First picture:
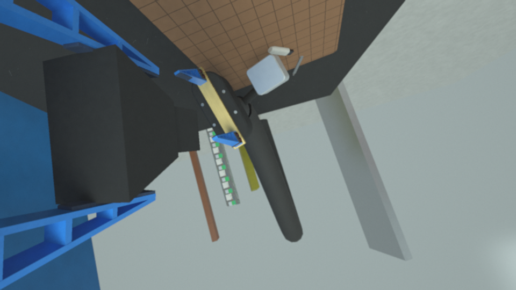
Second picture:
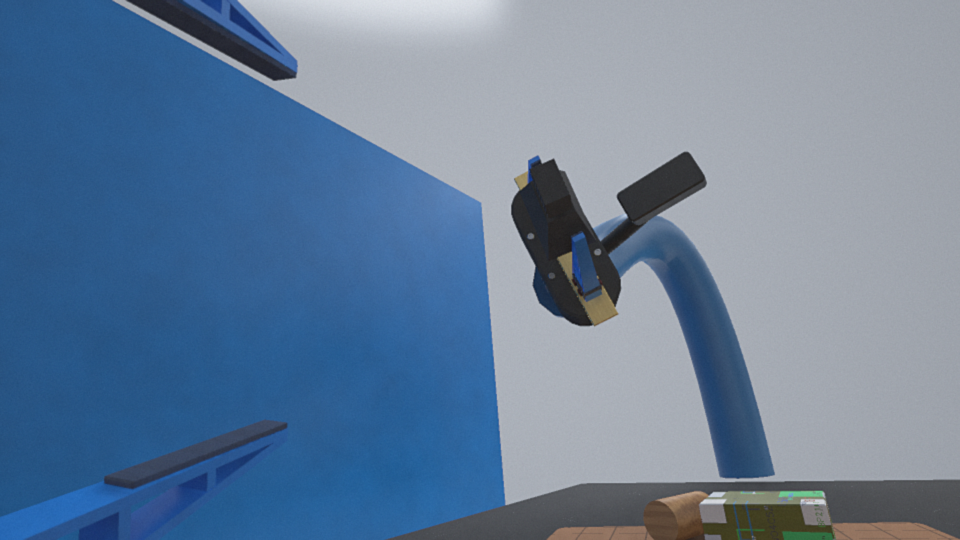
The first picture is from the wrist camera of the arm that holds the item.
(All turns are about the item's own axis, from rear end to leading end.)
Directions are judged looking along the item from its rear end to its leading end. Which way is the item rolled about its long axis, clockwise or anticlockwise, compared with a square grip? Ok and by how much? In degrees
5.3 degrees anticlockwise

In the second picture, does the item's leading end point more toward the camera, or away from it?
Toward

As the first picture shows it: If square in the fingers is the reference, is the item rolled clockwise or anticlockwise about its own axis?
Anticlockwise

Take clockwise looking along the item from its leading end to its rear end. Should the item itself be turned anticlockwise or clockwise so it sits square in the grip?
Anticlockwise

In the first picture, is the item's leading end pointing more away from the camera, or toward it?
Away
